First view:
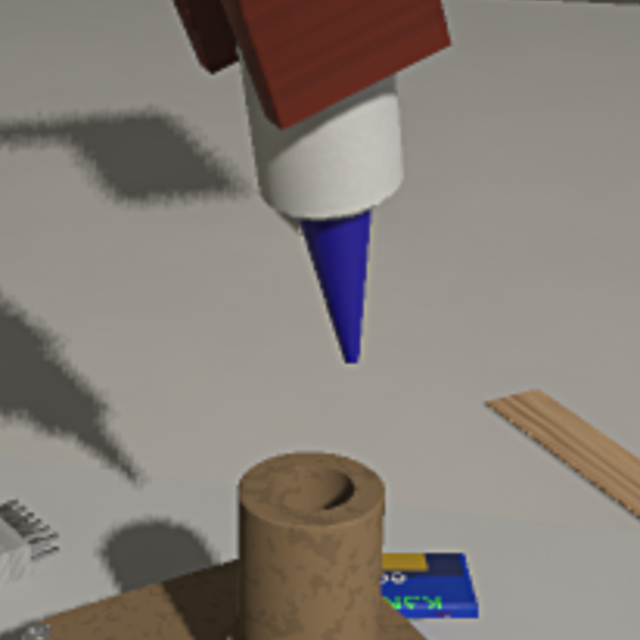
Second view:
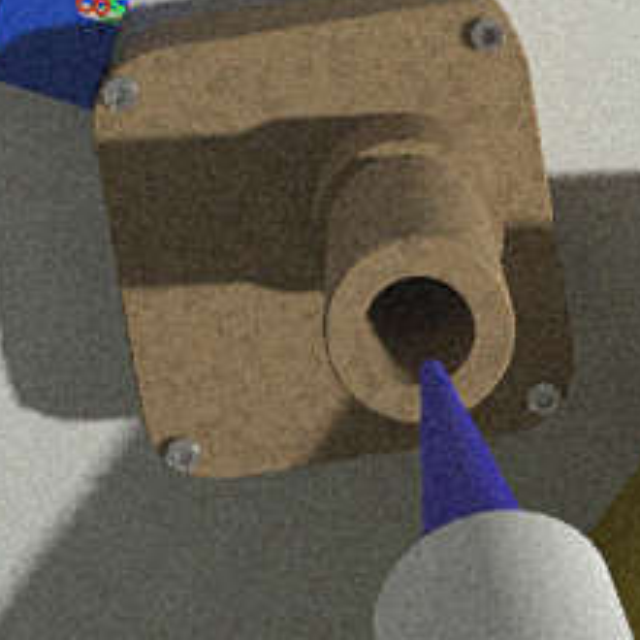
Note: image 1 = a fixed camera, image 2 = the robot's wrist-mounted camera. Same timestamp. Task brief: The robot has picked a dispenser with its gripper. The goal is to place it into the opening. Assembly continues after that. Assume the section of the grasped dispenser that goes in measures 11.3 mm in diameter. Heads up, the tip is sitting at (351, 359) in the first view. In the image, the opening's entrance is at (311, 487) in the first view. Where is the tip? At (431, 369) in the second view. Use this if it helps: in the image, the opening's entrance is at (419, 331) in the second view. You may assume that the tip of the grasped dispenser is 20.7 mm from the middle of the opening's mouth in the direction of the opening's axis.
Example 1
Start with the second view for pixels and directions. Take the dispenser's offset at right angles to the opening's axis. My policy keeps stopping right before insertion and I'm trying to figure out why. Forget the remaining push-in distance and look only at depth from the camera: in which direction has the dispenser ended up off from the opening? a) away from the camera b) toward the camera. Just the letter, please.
b

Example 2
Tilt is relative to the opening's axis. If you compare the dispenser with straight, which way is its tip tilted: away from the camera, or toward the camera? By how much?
Toward the camera, 11.2 degrees

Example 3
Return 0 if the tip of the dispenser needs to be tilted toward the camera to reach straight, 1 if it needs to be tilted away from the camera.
1
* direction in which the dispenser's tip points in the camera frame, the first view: [0.14, 0.78, 0.61]
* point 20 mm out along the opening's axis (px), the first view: (314, 369)
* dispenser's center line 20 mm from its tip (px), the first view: (337, 241)
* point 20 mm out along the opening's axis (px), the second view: (428, 421)
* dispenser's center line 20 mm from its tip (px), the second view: (470, 520)
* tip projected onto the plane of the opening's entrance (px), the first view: (347, 481)
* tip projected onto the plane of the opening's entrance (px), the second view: (421, 282)

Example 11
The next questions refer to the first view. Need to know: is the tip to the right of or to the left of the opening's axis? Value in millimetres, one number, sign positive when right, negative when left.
5.4
